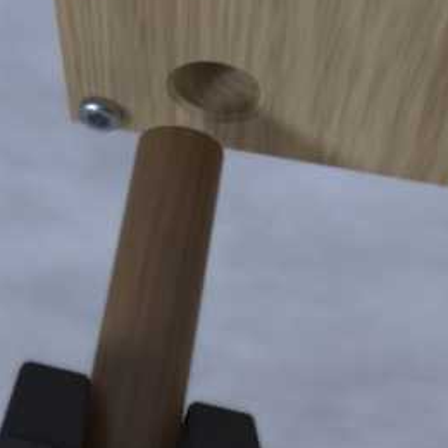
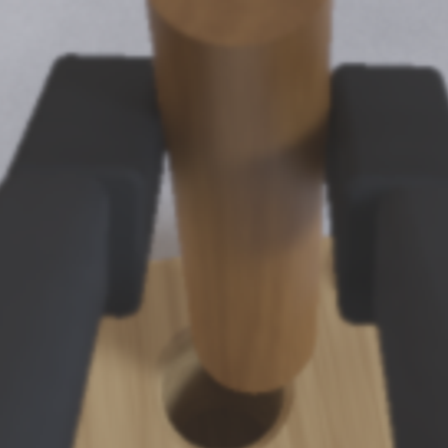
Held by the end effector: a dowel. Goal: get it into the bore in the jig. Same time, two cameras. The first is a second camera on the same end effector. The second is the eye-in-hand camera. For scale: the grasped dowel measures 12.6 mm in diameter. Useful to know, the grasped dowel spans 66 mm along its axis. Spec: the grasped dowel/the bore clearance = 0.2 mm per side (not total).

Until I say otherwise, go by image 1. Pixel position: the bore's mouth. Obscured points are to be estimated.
(216, 93)
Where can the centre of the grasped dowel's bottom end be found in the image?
(180, 149)
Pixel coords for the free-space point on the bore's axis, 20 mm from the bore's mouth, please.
(191, 212)
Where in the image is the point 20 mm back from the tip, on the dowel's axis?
(158, 275)
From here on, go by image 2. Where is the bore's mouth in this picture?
(223, 385)
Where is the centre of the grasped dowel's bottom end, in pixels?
(254, 329)
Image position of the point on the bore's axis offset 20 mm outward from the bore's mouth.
(224, 316)
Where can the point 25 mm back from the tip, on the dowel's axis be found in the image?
(250, 225)
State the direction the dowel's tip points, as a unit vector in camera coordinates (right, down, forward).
[0.00, 0.62, 0.79]
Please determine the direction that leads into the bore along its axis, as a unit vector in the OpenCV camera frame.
[-0.04, 0.61, 0.79]
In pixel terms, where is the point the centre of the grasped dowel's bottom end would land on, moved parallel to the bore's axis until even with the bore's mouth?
(252, 360)
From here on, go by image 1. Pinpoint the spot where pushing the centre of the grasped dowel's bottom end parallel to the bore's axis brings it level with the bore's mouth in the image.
(192, 98)
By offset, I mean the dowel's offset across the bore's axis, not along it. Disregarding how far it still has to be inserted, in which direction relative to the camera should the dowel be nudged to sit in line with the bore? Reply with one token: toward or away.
toward
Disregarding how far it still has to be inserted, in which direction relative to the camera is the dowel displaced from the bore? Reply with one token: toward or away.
away
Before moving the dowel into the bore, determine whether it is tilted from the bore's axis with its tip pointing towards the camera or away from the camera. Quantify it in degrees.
1° towards
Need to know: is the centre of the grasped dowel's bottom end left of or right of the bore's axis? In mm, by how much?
3.2 mm left
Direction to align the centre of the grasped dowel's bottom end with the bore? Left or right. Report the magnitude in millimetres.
3.2 mm right
